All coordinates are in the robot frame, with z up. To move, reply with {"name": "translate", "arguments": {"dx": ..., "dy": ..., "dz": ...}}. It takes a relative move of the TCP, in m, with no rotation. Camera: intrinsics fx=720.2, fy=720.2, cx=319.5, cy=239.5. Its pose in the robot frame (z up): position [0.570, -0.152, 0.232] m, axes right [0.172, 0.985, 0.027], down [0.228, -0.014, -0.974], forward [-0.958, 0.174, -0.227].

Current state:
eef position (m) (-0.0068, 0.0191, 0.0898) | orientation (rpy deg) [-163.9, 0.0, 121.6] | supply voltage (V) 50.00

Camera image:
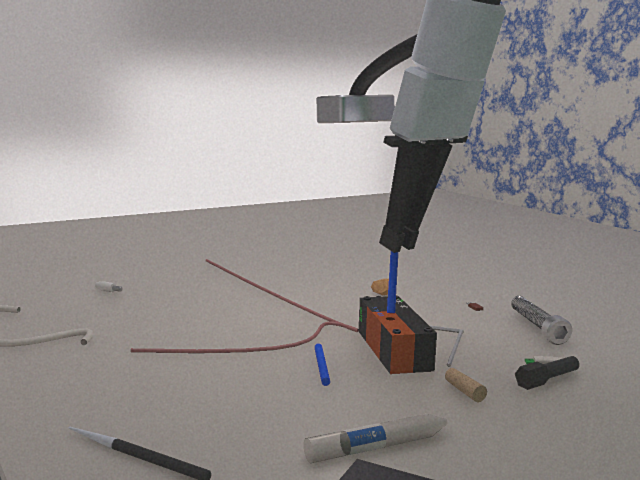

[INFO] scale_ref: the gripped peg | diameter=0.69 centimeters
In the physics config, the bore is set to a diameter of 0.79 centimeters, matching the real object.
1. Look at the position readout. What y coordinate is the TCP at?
0.0191 m
